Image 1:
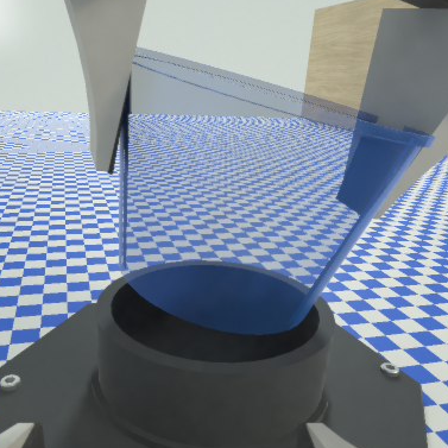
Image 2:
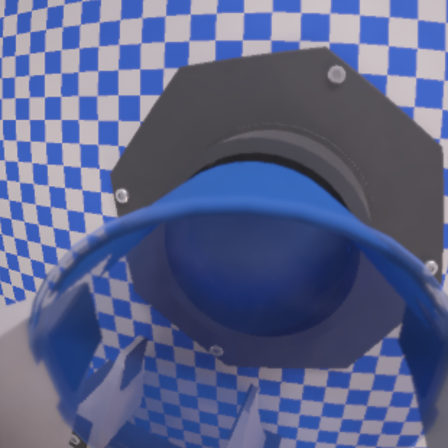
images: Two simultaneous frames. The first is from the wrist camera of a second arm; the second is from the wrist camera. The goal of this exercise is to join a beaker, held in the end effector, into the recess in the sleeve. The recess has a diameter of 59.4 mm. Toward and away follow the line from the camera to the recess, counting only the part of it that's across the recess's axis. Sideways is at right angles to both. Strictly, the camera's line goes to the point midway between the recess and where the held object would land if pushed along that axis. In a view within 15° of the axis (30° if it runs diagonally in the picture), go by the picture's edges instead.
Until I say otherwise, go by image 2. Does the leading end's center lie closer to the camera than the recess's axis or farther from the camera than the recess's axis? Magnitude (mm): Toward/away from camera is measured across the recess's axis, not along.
1 mm closer
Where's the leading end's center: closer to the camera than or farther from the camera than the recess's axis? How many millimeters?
1 mm closer
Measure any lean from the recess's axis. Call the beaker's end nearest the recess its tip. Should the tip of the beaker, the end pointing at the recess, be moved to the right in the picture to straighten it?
Yes
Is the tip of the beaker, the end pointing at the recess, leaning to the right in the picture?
No
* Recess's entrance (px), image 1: [214, 303]
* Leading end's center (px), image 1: [214, 277]
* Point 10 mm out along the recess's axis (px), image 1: [216, 272]
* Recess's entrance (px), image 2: [257, 253]
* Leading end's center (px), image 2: [251, 258]
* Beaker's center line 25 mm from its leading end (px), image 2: [247, 315]
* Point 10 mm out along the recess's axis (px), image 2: [249, 267]
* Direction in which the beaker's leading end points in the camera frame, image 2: [0.00, -0.30, 0.95]
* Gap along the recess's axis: 8 mm
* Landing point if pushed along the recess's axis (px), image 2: [257, 248]
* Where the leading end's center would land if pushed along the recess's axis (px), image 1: [212, 301]
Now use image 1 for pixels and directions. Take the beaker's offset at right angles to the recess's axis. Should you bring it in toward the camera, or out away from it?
In toward the camera
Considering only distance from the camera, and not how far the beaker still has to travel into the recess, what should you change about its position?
Move it closer to the camera
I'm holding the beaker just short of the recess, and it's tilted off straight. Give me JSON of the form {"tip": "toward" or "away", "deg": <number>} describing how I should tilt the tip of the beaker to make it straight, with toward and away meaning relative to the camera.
{"tip": "toward", "deg": 1.9}
